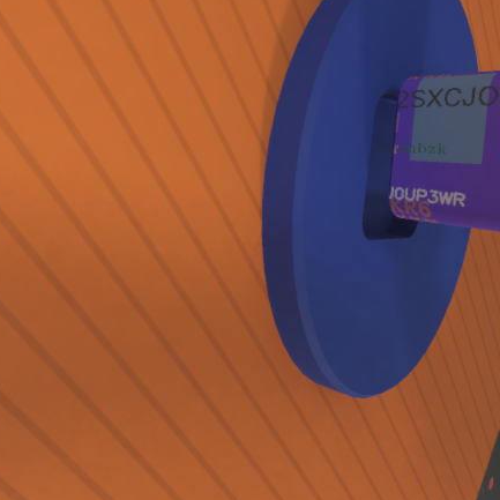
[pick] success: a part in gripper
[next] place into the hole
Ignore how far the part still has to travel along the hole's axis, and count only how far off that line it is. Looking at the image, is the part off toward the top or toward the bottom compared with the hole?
It's off toward the top of the image.
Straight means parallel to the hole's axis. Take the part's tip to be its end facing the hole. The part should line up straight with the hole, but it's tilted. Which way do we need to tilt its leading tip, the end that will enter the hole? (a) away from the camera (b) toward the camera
b
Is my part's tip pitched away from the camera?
Yes.
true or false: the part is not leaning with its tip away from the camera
false
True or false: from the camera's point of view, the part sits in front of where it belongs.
True
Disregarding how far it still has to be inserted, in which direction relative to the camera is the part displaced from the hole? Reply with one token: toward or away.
toward
